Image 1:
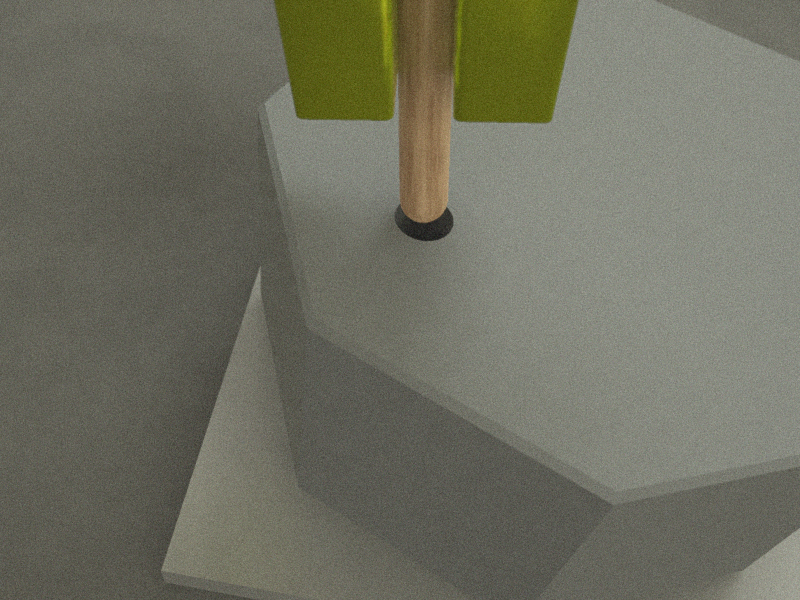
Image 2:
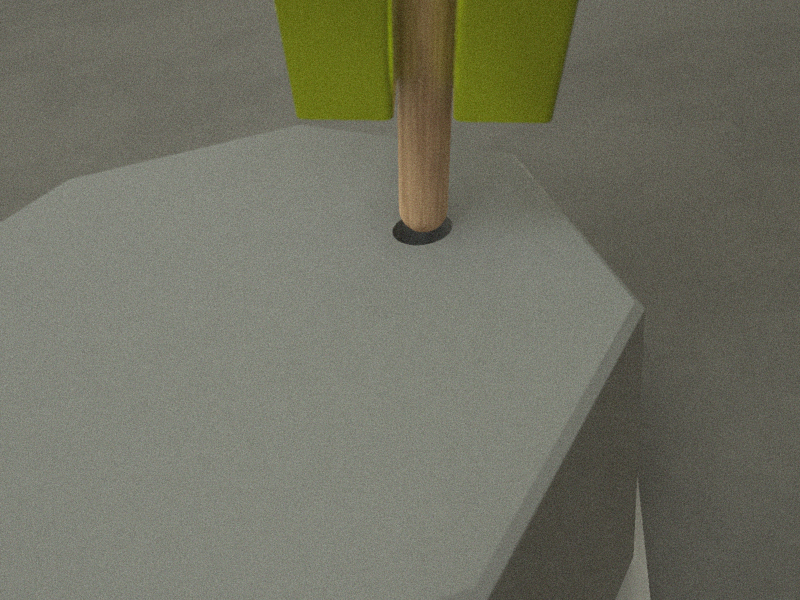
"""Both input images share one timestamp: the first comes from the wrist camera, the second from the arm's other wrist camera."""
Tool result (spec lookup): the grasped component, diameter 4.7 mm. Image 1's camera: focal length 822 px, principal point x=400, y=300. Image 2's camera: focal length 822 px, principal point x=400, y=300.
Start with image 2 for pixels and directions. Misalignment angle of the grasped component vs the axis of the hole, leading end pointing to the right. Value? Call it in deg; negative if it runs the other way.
-7
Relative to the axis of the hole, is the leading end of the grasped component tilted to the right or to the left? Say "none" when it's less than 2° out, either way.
left
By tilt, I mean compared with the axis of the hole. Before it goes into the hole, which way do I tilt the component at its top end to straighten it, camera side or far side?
Far side
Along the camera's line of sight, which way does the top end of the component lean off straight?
Toward the camera
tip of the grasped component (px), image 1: x=423, y=216
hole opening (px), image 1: x=424, y=218
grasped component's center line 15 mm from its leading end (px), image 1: x=425, y=80
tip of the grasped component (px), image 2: x=423, y=226
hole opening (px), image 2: x=422, y=228
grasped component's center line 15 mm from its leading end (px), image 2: x=424, y=89
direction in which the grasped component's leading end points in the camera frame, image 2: [0.01, 0.71, 0.71]
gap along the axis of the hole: 0.2 mm
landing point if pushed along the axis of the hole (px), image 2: x=423, y=228
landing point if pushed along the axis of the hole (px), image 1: x=423, y=218
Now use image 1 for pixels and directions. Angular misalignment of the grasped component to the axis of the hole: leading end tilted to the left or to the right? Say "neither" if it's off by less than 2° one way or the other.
right
